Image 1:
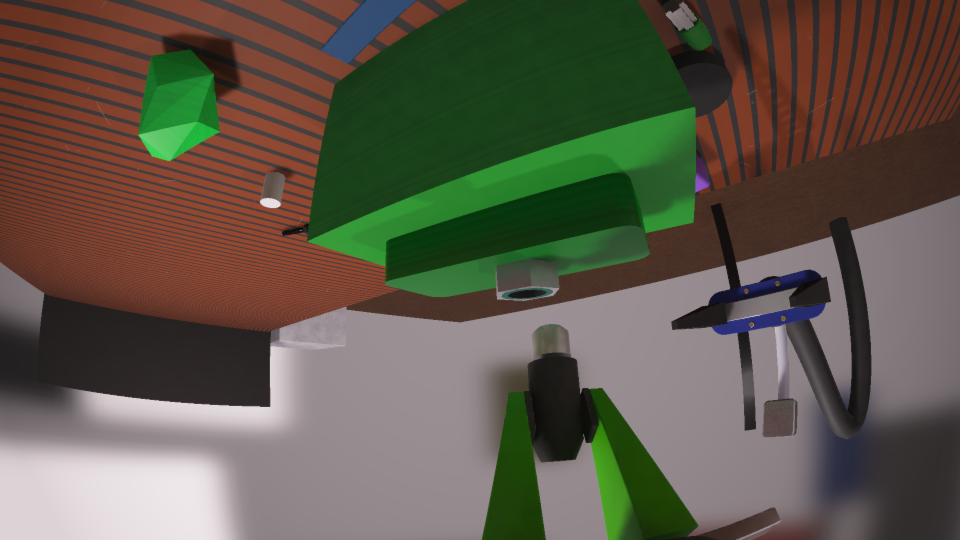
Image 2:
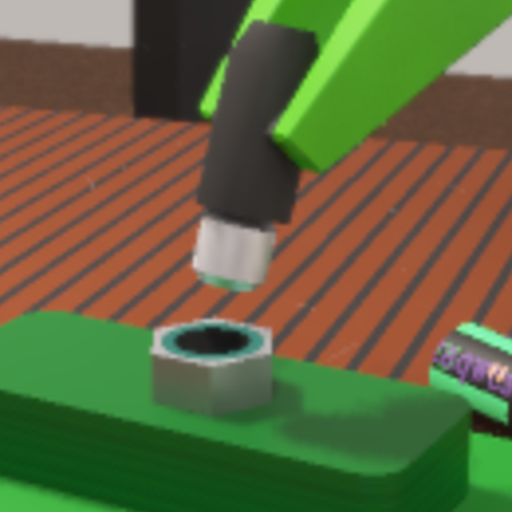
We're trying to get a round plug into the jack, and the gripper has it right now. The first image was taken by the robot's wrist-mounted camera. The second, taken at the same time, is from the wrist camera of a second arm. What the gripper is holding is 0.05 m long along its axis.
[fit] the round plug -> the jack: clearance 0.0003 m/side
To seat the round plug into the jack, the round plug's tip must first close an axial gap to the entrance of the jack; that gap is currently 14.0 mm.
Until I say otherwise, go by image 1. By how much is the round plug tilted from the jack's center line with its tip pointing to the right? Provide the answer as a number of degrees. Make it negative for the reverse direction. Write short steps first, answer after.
Tip at (549, 329)
30 mm back along its center line: (555, 406)
If it were straight, that would be at (555, 407)
The difference has a component of 0.4 px to the left
At about 2.74 px/mm, that's 0.4 / 2.74 = 0.1 mm
Its rear end leans asin(0.1 / 30) = 0° that way
Answer: 0
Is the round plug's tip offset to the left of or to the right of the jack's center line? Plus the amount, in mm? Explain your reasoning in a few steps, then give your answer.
Tip at (549, 329), jack at (527, 294)
Gap along the axis ≈ 14.0 mm
Pushed straight in, it lands at (546, 293)
Its miss has a component of 19.0 px to the right
Scale that way ≈ 2.58 px/mm
Offset = 19.0 / 2.58 = 7.4 mm
Answer: 7.4 mm right
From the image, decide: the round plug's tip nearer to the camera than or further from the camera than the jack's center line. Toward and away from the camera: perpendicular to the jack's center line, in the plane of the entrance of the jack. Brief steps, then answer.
Image 1: tip at (549, 329), jack at (527, 294)
Image 2: tip at (226, 284), jack at (212, 341)
Let g be the gap along the axis, d the offset away from image 1's camera, and s the offset to the right in image 1
s ≈ 7.4 mm
In image 1 it looks 14.2 mm out along the axis: 0.98 g + 0.2 d - 0.01 s = 14.2
In image 2 it looks 2.5 mm across the axis (right is positive): -0.79 d + 0.62 s = 2.5
Solving: g = 14.0 mm, d = 2.6 mm
Answer: further
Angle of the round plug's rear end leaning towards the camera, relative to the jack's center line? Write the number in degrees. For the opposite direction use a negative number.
16
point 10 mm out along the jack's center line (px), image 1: (529, 319)
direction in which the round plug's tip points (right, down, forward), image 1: [0.00, -0.85, 0.53]
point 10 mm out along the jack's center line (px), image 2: (212, 292)
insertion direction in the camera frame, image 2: [-0.02, 0.97, 0.25]
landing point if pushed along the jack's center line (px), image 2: (226, 354)
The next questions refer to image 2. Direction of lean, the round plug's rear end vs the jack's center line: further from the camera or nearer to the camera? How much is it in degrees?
10° further
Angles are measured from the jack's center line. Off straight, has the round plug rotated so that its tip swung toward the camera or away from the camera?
Toward the camera
